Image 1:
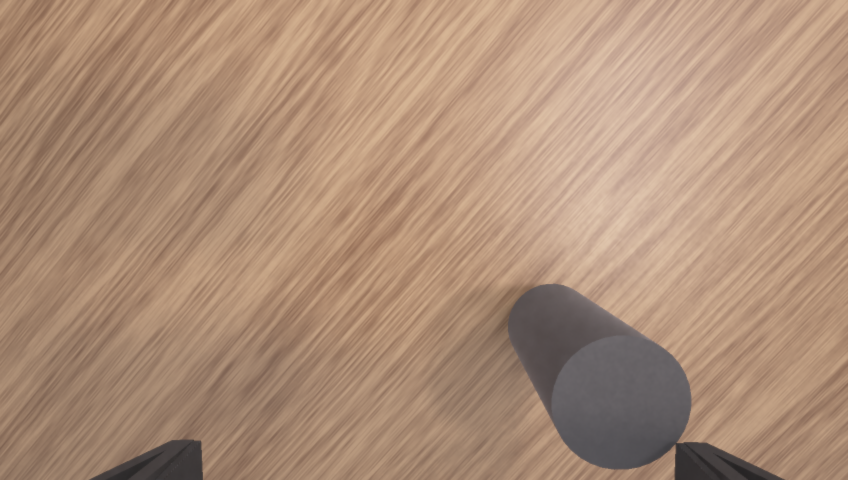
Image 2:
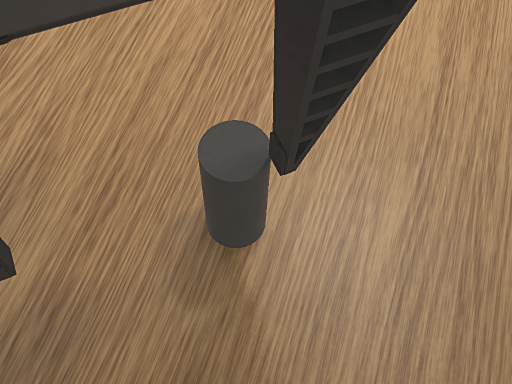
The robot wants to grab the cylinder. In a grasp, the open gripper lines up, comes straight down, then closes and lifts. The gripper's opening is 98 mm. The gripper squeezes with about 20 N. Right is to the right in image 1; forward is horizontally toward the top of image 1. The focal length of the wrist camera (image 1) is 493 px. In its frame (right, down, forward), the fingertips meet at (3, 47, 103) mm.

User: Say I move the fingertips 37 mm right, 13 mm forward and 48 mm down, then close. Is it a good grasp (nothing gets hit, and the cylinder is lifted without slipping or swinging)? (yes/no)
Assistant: yes

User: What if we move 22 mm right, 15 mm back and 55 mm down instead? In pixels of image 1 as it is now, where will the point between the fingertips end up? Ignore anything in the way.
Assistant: (502, 418)

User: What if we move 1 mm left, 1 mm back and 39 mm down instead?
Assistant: (431, 396)

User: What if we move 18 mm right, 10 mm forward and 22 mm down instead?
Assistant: (506, 379)
